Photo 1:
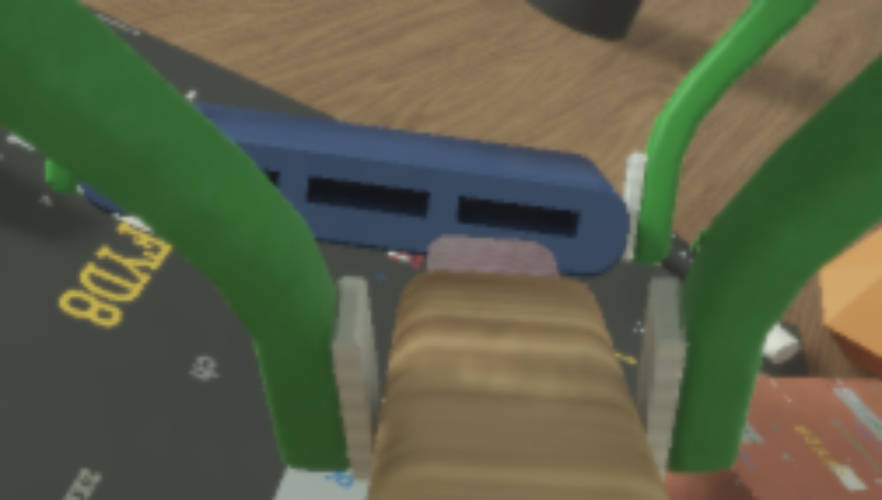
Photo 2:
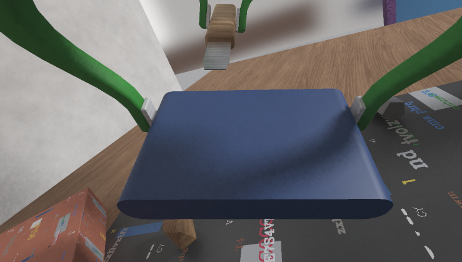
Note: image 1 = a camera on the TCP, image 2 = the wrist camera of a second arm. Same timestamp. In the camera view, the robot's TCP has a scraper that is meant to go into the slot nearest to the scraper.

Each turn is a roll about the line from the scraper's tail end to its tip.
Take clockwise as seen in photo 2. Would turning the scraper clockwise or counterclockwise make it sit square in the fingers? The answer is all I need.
clockwise
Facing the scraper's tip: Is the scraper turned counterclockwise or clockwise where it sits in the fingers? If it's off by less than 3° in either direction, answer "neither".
counterclockwise
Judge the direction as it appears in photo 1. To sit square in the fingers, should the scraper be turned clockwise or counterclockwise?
counterclockwise
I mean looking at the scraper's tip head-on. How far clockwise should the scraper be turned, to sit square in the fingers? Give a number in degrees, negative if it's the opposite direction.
5
